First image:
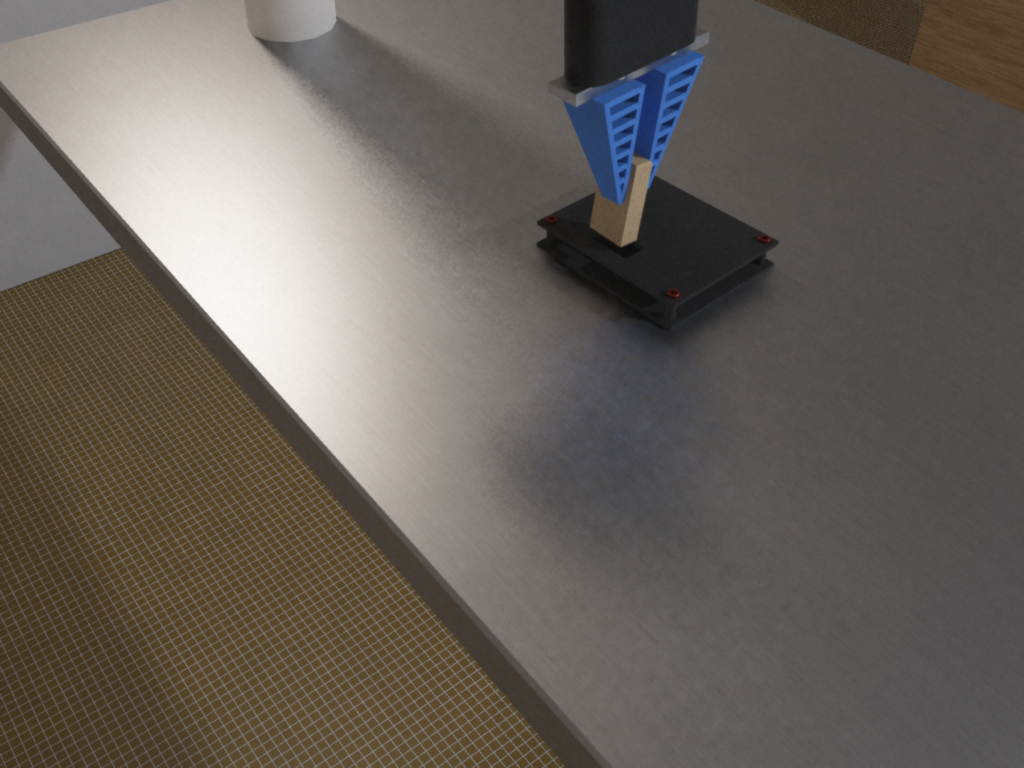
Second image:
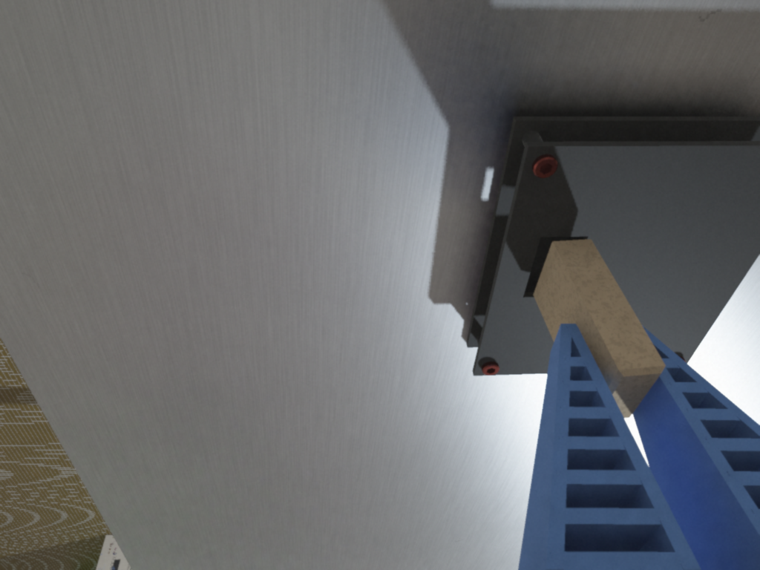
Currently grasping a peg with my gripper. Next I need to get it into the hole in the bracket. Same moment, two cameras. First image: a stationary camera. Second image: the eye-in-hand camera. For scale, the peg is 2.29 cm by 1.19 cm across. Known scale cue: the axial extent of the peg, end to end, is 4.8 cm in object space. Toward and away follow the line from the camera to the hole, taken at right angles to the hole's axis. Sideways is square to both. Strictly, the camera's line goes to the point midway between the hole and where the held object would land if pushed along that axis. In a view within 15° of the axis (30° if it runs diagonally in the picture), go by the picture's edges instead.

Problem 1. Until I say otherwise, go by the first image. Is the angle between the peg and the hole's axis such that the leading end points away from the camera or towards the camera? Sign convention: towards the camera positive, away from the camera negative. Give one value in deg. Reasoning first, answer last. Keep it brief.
If it were straight, the peg would be seen about 56° from end-on
It's seen about 58° from end-on
Its tail end leans 58 - 56 = 2° away from the camera, so its leading end points towards the camera
Answer: +2

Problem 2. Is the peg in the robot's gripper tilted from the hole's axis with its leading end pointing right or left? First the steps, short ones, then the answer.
Leading end at (612, 235)
10 mm back along its center line: (615, 218)
If it were straight, that would be at (614, 219)
The difference has a component of 1.6 px right
At about 1.93 px/mm, that's 1.6 / 1.93 = 0.8 mm
Its tail end leans asin(0.8 / 10) = 5° that way, so its leading end points left
Answer: Left

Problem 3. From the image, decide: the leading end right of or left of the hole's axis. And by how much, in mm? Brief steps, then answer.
Leading end at (612, 235), hole at (617, 242)
Gap along the axis ≈ 3.0 mm
Pushed straight in, it lands at (612, 239)
Its miss has a component of 5.7 px left
Scale that way ≈ 1.9 px/mm
Offset = 5.7 / 1.9 = 3.0 mm
Answer: 3.0 mm left

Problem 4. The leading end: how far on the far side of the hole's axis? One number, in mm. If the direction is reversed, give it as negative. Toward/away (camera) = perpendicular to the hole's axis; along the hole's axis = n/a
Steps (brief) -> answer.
The first image: leading end at (612, 235), hole at (617, 242)
The second image: leading end at (559, 265), hole at (554, 268)
Let g be the gap along the axis, d the offset away from the first image's camera, and s the offset to the right in the first image
s ≈ -3.0 mm
In the first image it looks 3.8 mm out along the axis: 0.83 g + 0.56 d = 3.8
In the second image it looks 1.8 mm across the axis (right is positive): 0.98 d + 0.2 s = 1.8
Solving: g = 2.9 mm, d = 2.4 mm
Answer: +2.4

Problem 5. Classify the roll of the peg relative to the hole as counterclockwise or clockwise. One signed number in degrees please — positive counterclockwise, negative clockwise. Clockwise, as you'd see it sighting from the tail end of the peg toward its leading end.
-1

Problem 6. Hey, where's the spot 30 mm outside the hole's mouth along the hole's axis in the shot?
(622, 193)

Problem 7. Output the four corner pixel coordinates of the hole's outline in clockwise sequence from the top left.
(590, 237), (609, 227), (644, 248), (625, 258)

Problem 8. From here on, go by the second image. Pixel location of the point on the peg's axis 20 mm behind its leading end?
(584, 314)

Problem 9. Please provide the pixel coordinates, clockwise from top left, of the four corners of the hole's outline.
(540, 237), (588, 236), (566, 296), (522, 297)

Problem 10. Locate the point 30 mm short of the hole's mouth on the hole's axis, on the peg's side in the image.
(584, 340)

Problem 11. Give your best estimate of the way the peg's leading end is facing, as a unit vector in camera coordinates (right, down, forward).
[-0.13, -0.72, 0.68]

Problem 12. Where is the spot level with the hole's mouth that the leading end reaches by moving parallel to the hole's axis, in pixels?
(556, 259)
